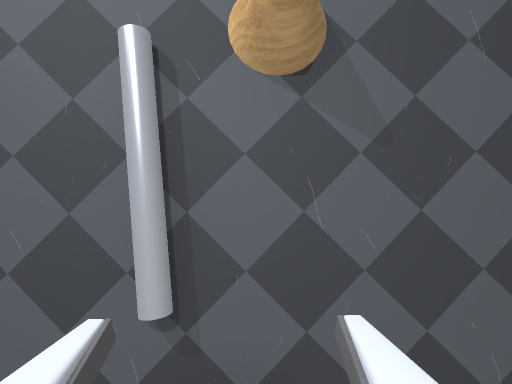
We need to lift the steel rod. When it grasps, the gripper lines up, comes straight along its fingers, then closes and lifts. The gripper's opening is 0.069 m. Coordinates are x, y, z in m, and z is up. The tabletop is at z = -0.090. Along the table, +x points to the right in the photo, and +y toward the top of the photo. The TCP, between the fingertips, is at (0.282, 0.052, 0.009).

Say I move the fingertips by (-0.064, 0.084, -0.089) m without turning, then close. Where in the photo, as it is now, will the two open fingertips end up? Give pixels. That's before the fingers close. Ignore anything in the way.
(86, 137) and (194, 135)

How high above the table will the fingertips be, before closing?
0.010 m

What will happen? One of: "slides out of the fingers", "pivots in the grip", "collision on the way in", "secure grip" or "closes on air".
secure grip

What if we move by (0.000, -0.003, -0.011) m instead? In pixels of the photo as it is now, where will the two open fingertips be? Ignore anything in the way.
(130, 323) and (326, 320)

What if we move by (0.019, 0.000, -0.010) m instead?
(182, 316) and (382, 313)
